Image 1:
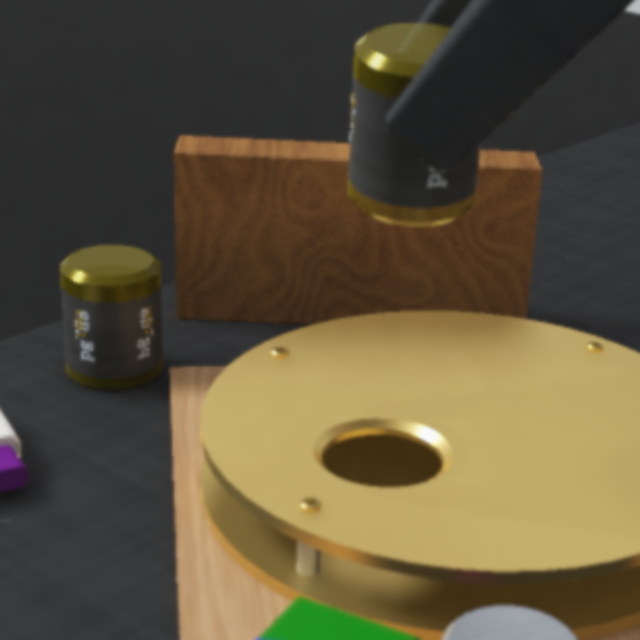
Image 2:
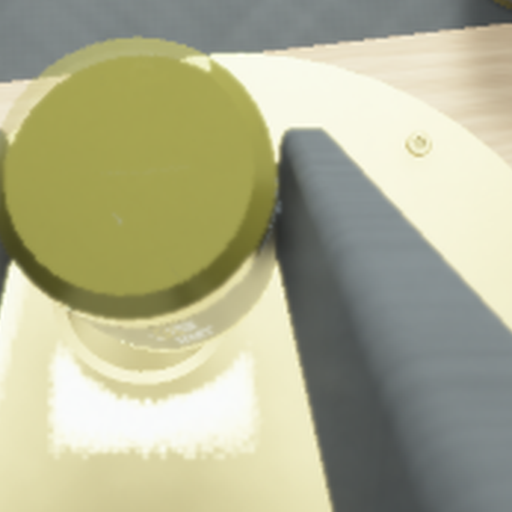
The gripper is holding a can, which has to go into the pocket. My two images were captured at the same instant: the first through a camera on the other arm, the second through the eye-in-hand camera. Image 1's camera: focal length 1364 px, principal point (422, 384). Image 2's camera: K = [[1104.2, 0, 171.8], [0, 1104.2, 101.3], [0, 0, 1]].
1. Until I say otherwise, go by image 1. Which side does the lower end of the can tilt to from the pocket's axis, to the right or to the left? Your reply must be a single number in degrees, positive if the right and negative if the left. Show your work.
Lower end at (411, 201)
30 mm back along its center line: (421, 67)
If it were straight, that would be at (420, 61)
The difference has a component of 1.4 px to the right
At about 4.93 px/mm, that's 1.4 / 4.93 = 0.3 mm
Its top leans asin(0.3 / 30) = 1° that way, so its lower end points to the left
Final answer: -1
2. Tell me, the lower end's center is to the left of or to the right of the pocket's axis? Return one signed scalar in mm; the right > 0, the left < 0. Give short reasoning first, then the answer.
Lower end at (411, 201), pocket at (383, 451)
Gap along the axis ≈ 59.9 mm
Pushed straight in, it lands at (395, 445)
Its miss has a component of 11.6 px to the right
Scale that way ≈ 4.3 px/mm
Offset = 11.6 / 4.3 = 2.7 mm
Final answer: 2.7
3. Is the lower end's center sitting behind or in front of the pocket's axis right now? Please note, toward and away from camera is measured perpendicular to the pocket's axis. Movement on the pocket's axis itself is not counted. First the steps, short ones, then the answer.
Lower end at (411, 201), pocket at (383, 451)
Gap along the axis ≈ 59.9 mm
Pushed straight in, it lands at (395, 445)
Its miss has a component of 6.7 px away from the viewer
Scale that way ≈ 2.11 px/mm
Offset = 6.7 / 2.11 = 3.2 mm
Final answer: behind
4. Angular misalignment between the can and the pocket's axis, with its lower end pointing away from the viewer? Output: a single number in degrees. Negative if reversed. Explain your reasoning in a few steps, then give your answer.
If it were straight, the can would be seen about 71° from end-on
It's seen about 64° from end-on
Its top leans 71 - 64 = 7° toward the viewer, so its lower end points away from the viewer
Final answer: 7
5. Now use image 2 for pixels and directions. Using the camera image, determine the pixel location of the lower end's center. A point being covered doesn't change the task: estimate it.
(169, 239)
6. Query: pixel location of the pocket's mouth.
(144, 287)
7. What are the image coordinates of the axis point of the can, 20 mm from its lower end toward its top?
(148, 203)
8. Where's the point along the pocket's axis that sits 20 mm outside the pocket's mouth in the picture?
(144, 268)
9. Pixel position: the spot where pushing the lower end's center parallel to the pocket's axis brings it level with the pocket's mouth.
(161, 304)
